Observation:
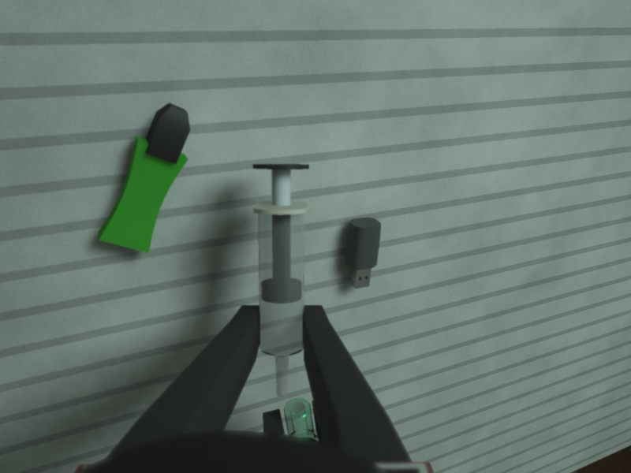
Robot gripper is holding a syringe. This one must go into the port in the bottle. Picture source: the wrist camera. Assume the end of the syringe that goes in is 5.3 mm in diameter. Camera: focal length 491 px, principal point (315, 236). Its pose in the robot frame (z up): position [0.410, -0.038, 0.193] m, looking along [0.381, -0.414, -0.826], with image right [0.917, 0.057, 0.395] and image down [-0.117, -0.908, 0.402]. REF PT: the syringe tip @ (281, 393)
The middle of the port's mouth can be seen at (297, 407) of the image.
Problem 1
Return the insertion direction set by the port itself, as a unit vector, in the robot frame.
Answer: [0.17, -0.98, -0.02]
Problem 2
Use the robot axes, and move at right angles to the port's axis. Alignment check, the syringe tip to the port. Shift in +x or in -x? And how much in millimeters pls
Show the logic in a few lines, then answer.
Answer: Move right ≈ 5.0 mm, along [0.96, 0.16, 0.23]
Move away from the camera ≈ -2.2 mm, along [0.22, 0.05, -0.97]
x: 5.0 × 0.96 + -2.2 × 0.22 = 4.3 mm
Answer: +x, 4.3 mm
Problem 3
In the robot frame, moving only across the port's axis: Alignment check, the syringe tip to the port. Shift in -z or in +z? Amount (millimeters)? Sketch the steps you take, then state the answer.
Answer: Move right ≈ 5.0 mm, along [0.96, 0.16, 0.23]
Move away from the camera ≈ -2.2 mm, along [0.22, 0.05, -0.97]
z: 5.0 × 0.23 + -2.2 × -0.97 = 3.3 mm
Answer: +z, 3.3 mm
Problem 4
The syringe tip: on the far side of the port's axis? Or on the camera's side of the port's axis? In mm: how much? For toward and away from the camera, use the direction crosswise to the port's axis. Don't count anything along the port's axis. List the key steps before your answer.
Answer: Leading end at (281, 393), port at (297, 407)
Gap along the axis ≈ 6.7 mm
Pushed straight in, it lands at (284, 405)
Its miss has a component of 4.3 px away from the camera
Scale that way ≈ 1.92 px/mm
Offset = 4.3 / 1.92 = 2.2 mm
Answer: far side, 2.2 mm
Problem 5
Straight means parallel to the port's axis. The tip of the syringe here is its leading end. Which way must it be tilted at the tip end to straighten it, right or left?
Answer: right
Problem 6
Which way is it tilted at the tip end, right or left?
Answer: left
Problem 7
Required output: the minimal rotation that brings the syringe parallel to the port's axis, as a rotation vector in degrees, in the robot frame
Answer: [16, 3, 13]
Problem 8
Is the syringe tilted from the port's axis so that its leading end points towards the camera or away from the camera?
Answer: towards
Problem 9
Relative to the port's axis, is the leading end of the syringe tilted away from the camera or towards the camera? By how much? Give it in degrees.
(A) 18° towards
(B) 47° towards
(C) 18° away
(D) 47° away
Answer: A
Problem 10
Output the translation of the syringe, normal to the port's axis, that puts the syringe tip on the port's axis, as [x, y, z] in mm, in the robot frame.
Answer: [4.3, 0.7, 3.3]
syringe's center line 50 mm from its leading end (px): (281, 272)
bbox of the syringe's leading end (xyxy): [276, 391, 287, 396]
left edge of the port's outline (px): (289, 409)
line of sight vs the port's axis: 42°
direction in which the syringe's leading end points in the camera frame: [-0.01, 0.99, 0.17]
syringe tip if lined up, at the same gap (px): (295, 395)
